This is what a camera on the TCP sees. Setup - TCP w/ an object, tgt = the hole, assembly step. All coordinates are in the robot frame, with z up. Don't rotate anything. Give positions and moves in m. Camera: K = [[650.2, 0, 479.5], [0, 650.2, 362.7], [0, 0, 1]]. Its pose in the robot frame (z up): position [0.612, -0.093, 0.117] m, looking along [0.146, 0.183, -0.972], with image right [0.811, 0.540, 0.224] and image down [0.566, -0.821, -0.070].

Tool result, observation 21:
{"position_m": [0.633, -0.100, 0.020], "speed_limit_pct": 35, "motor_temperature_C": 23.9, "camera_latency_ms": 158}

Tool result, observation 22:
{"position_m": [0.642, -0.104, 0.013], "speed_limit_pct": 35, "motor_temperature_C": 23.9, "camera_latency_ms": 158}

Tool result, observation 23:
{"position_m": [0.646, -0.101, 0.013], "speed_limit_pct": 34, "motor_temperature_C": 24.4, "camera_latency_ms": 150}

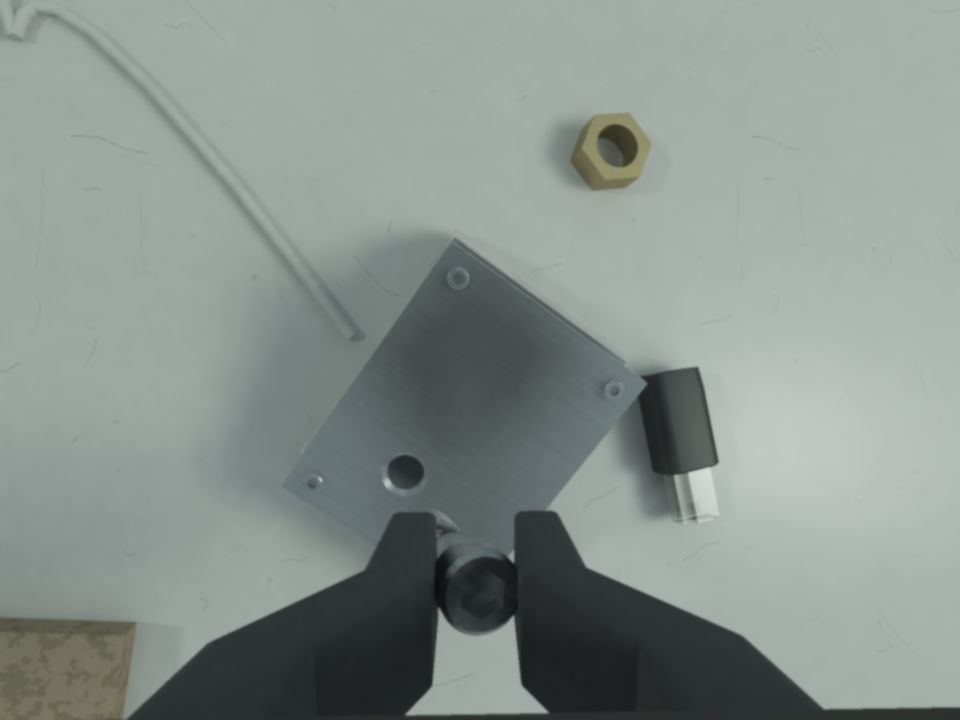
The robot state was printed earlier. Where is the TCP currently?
[0.646, -0.101, 0.013]
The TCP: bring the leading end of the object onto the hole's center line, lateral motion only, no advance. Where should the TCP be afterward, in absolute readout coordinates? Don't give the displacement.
[0.639, -0.104, 0.012]
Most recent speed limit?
34%
